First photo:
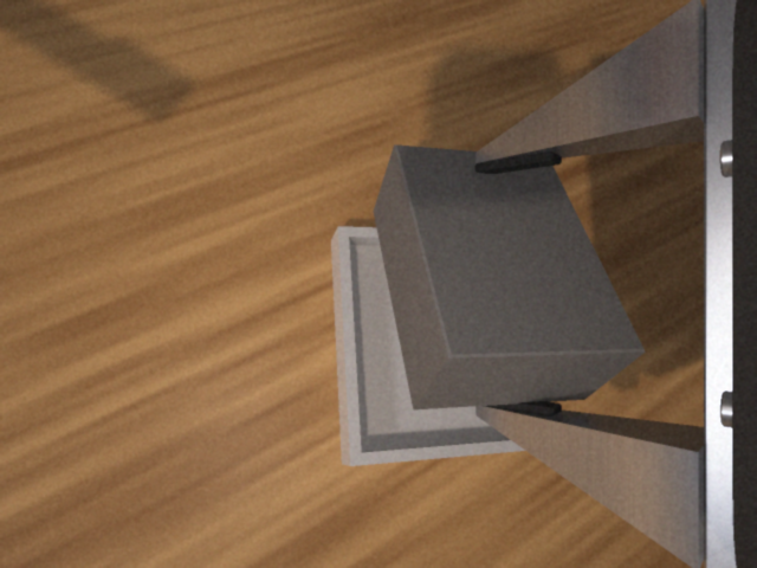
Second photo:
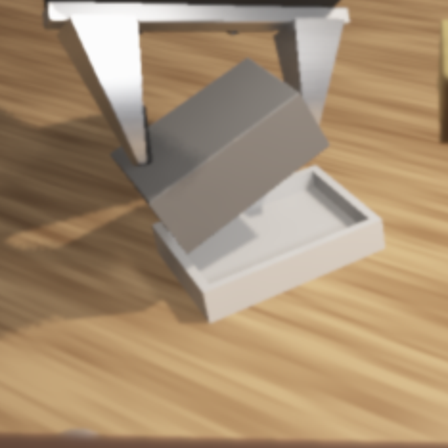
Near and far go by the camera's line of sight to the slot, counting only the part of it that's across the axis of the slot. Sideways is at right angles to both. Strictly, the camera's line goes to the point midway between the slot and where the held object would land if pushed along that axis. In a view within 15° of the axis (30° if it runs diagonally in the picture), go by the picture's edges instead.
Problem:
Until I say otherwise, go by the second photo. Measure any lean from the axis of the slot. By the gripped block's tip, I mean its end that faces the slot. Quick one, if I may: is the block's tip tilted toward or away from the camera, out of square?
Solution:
Away
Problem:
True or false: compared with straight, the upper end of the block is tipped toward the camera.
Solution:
True
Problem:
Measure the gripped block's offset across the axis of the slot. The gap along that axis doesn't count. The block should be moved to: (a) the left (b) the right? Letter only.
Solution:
b
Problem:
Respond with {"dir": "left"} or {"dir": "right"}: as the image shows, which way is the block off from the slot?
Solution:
{"dir": "left"}
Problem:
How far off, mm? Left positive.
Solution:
6.5 mm
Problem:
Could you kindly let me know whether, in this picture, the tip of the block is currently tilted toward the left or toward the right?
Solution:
The tip is tilted toward the right.
